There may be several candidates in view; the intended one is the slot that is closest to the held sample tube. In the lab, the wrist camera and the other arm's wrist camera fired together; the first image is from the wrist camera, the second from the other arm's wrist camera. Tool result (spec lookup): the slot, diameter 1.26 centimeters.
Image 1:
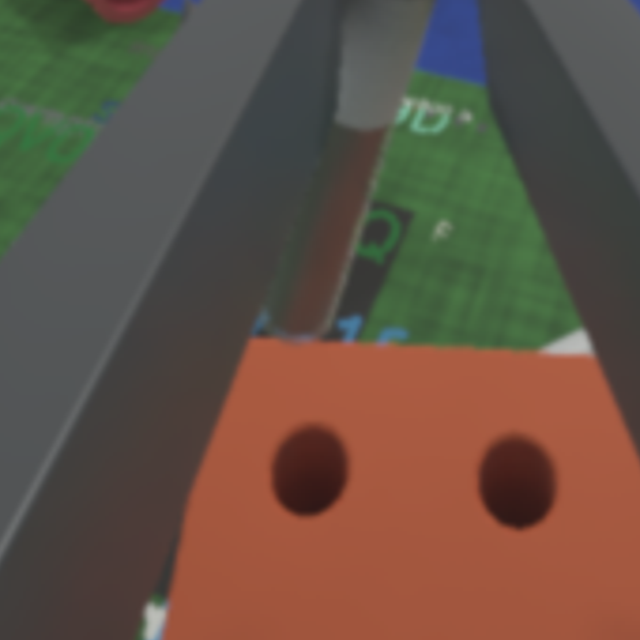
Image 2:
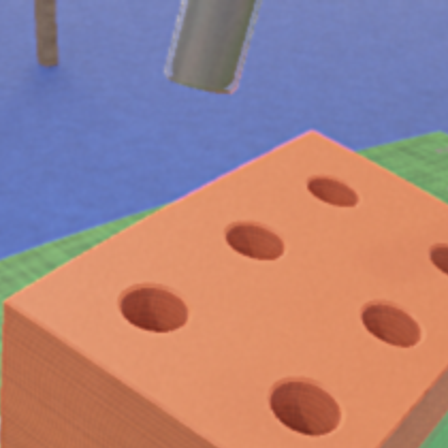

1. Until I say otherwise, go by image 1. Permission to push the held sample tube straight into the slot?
No. Swing the held sample tube's rear end 16° to the left, pivoting on its leading end. Move the held sample tube 1.1 mm to the left and 0.8 mm toward the viewer. Then slide it straight in.
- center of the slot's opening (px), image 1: (309,469)
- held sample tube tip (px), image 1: (294,310)
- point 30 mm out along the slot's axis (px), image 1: (294,370)
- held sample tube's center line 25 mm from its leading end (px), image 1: (329,190)
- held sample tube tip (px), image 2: (199,84)
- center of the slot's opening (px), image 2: (155,306)
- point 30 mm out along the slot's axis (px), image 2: (185,165)
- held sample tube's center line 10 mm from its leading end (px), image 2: (215,22)
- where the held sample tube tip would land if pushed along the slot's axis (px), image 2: (153,301)
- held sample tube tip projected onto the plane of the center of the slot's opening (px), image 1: (315,461)

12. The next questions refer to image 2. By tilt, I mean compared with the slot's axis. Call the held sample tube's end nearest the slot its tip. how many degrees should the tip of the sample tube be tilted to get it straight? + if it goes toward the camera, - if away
-16°

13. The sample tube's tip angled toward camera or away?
toward
